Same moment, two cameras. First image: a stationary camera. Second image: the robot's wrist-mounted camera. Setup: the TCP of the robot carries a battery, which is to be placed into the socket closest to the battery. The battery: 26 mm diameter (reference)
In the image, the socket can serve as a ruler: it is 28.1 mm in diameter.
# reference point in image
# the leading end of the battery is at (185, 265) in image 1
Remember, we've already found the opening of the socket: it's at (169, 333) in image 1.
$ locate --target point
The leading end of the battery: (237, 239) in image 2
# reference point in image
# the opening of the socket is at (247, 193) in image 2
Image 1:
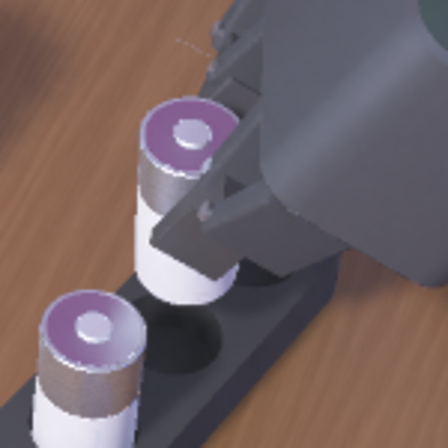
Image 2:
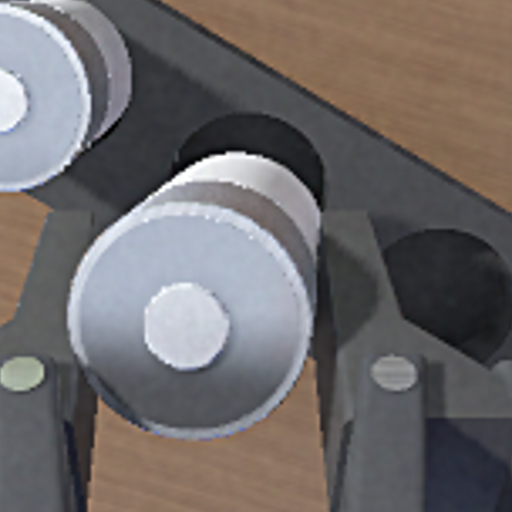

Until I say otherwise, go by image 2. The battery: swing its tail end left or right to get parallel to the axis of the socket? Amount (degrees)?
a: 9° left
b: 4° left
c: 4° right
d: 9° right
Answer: c

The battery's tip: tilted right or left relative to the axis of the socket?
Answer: Right

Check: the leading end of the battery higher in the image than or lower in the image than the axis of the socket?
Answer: Lower

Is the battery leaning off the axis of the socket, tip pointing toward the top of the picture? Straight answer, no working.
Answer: No

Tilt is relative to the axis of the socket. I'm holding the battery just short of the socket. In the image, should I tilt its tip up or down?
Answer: Up

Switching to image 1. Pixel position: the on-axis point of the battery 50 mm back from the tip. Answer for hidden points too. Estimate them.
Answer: (192, 135)

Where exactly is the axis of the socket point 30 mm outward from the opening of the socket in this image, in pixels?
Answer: (180, 255)

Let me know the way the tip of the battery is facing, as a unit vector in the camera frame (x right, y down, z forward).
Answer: [0.07, 0.76, 0.64]

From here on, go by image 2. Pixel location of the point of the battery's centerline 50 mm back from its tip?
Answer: (187, 324)

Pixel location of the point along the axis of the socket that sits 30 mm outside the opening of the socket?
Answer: (242, 232)

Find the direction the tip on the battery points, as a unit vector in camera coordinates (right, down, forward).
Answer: [0.13, -0.23, 0.96]

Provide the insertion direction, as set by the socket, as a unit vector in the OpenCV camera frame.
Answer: [0.06, -0.29, 0.96]

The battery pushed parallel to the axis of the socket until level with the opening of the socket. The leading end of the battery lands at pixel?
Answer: (242, 203)

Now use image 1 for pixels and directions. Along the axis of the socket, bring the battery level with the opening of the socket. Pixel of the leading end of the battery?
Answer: (176, 336)
